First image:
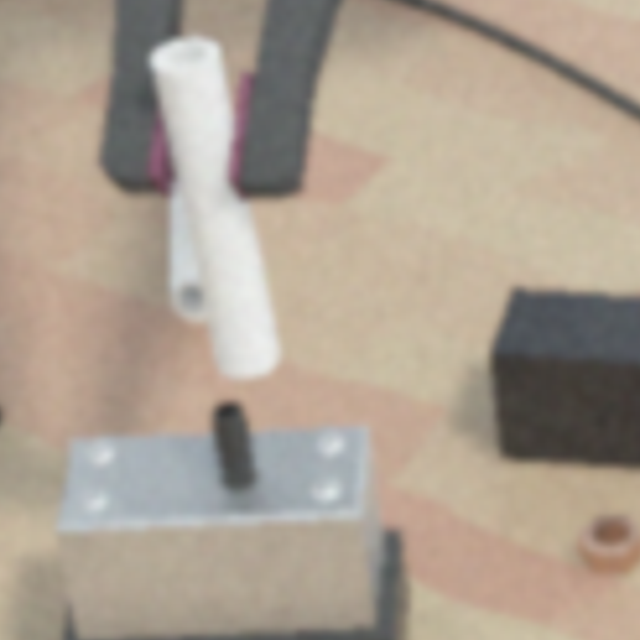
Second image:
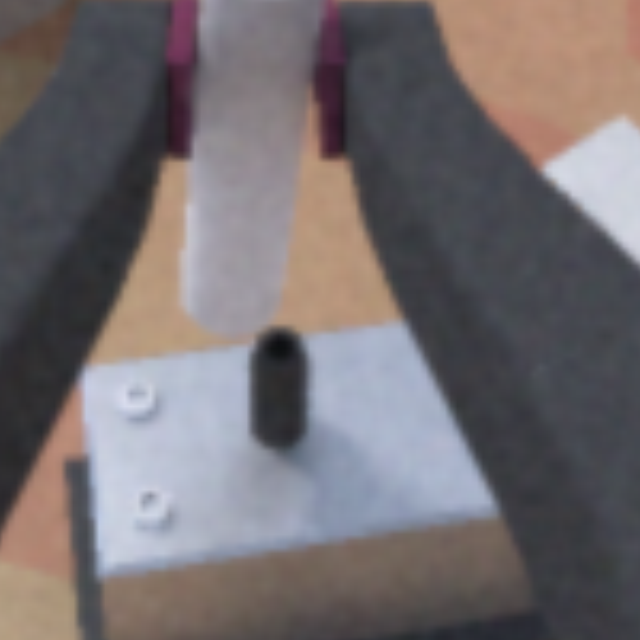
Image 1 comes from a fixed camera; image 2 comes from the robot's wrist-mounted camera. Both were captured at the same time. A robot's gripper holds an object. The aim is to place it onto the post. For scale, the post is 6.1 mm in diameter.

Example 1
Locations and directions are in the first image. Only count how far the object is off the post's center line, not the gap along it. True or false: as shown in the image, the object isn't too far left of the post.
True

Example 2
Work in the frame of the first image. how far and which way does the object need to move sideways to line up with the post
4.3 mm left

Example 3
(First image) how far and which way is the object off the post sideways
4.3 mm right

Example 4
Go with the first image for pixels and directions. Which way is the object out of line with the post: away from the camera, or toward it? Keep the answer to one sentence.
It is out of line toward the camera.

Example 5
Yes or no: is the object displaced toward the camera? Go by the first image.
Yes

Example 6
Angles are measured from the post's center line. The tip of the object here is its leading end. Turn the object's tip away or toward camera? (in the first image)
away

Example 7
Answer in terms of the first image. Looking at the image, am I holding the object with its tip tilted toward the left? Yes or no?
No

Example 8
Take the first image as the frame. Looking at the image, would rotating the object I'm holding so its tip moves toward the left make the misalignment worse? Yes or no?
No

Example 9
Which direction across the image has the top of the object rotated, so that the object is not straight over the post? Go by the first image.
Left
